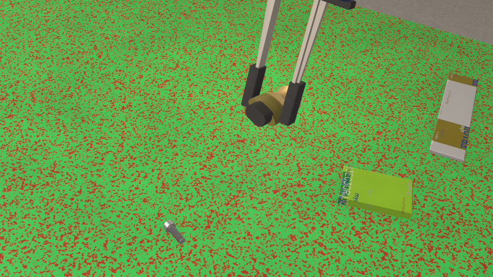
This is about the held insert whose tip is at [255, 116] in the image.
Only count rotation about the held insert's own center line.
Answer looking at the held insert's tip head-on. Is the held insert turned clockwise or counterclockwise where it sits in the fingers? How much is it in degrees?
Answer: 22° clockwise

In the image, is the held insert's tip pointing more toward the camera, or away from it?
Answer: toward

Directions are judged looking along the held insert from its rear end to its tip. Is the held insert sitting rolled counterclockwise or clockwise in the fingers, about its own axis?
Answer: counterclockwise

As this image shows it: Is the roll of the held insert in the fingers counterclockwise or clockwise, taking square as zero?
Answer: clockwise
